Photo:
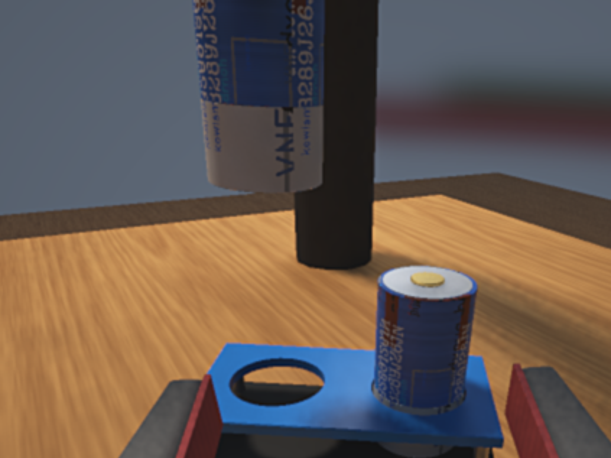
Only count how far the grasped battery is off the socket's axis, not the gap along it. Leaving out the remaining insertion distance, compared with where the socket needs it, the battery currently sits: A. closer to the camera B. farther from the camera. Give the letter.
A
